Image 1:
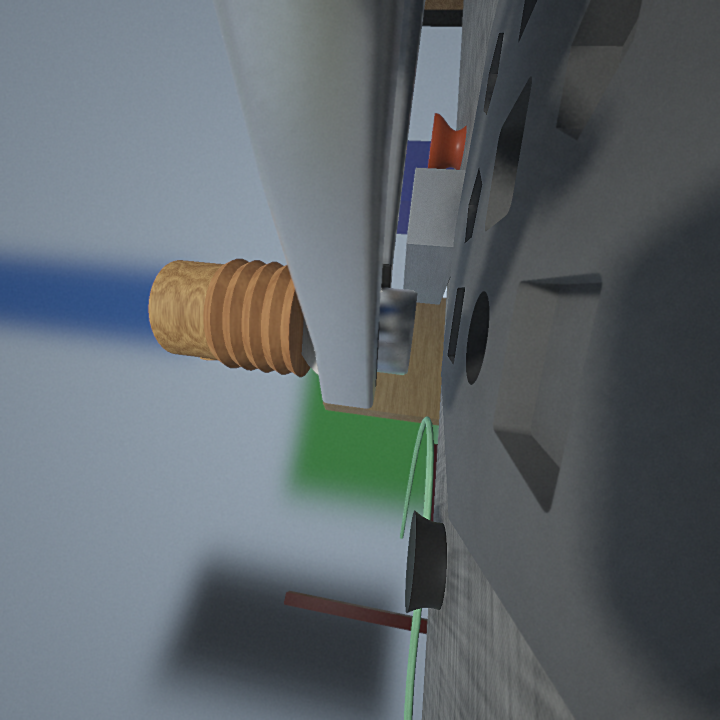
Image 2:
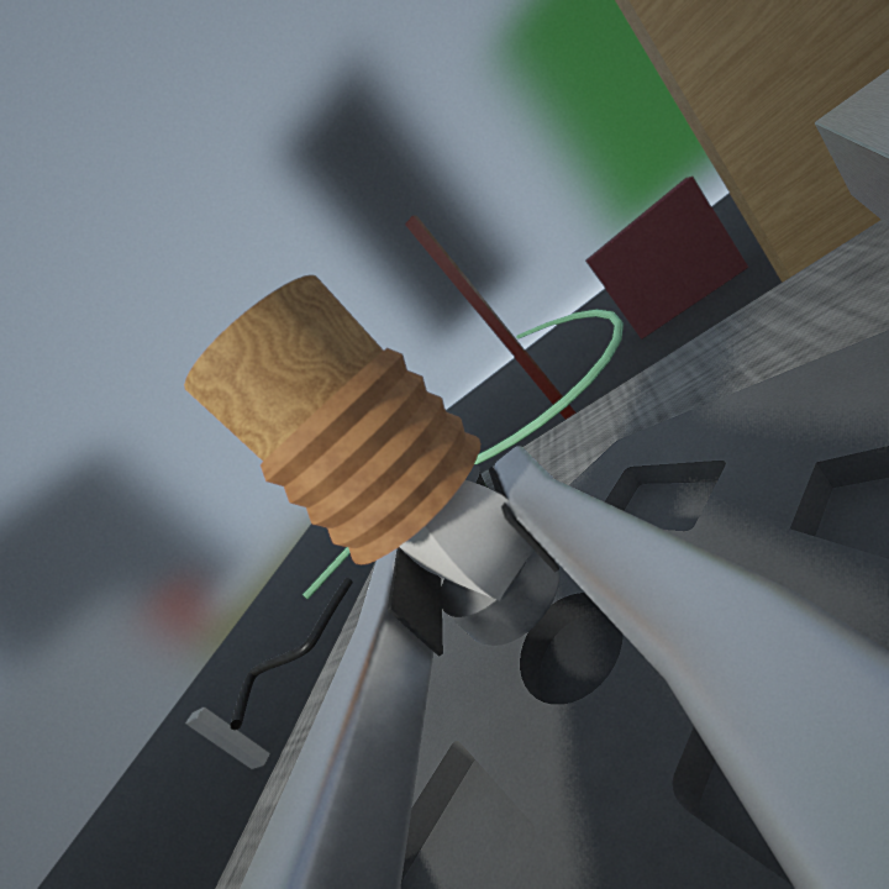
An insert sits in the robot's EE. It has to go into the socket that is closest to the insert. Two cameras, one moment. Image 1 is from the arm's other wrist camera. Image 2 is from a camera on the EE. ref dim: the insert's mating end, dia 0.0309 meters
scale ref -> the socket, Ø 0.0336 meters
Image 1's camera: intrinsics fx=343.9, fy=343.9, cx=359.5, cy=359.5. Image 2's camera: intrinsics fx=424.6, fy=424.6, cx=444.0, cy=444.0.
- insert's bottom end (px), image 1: [412, 333]
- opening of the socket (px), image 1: [476, 338]
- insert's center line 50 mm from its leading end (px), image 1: [280, 319]
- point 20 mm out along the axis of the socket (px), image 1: [420, 332]
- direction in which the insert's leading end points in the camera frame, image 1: [0.99, 0.12, -0.12]
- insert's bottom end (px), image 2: [513, 594]
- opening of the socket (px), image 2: [567, 643]
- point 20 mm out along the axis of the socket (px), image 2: [523, 599]
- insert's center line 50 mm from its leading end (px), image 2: [384, 464]
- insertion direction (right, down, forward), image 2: [0.66, 0.71, 0.24]
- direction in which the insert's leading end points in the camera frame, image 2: [0.66, 0.71, 0.24]
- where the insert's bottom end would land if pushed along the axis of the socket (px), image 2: [564, 645]
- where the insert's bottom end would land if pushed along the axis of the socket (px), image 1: [476, 340]

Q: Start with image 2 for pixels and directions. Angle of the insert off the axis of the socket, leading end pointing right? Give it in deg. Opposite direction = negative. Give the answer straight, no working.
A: 0

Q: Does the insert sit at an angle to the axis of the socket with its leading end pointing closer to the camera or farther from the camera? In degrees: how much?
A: 0°

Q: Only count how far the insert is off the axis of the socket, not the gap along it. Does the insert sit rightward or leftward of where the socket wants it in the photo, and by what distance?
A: Leftward, 1 mm
